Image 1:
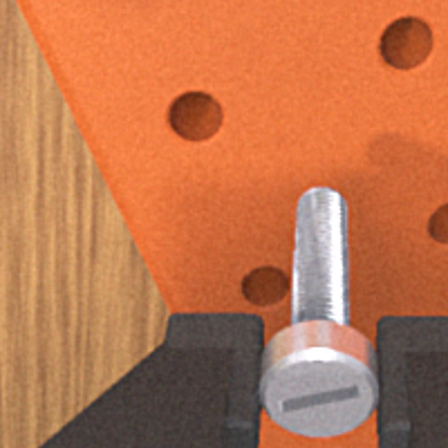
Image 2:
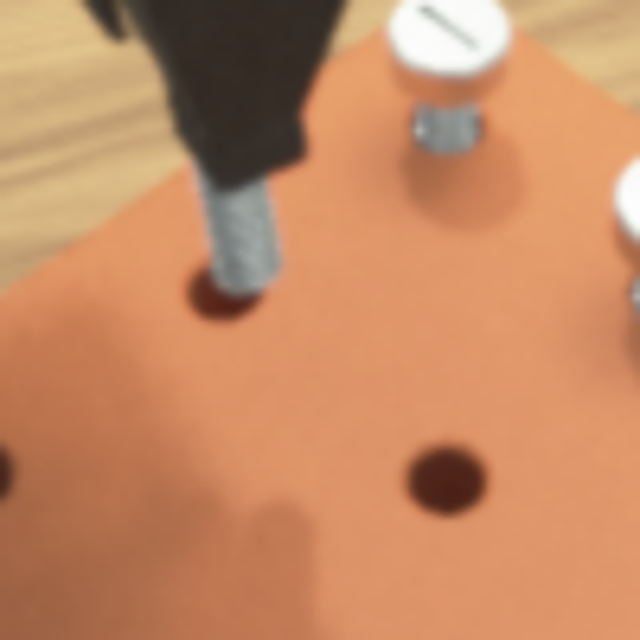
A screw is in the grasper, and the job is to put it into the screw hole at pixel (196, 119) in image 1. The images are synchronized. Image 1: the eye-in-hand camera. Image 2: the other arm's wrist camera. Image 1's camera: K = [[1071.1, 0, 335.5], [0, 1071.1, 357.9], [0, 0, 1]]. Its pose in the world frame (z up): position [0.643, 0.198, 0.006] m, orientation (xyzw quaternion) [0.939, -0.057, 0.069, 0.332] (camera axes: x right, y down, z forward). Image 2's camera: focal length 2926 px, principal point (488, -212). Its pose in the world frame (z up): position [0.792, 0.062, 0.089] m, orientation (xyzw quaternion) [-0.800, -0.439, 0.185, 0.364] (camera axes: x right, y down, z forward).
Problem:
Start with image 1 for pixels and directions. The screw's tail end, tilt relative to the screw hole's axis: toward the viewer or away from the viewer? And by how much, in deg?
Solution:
Away, 1°
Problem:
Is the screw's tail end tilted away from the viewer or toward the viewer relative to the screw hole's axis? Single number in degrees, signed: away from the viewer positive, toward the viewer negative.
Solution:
1
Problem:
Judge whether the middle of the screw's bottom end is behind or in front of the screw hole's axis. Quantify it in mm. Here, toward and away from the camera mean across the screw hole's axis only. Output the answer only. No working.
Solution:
Behind, 5.2 mm
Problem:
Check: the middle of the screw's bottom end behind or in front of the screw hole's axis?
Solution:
Behind
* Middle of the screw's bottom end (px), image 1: (322, 207)
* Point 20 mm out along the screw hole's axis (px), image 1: (208, 197)
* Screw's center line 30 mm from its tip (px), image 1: (319, 380)
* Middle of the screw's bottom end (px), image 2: (249, 269)
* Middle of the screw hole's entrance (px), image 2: (223, 289)
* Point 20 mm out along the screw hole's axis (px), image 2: (215, 141)
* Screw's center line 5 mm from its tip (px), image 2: (240, 224)
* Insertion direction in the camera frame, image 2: [-0.02, 0.74, 0.67]
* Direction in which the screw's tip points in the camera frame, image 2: [0.10, 0.82, 0.57]
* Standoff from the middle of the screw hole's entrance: 19.0 mm
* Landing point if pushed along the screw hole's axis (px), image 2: (256, 409)
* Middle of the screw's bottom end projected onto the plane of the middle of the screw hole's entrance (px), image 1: (299, 133)
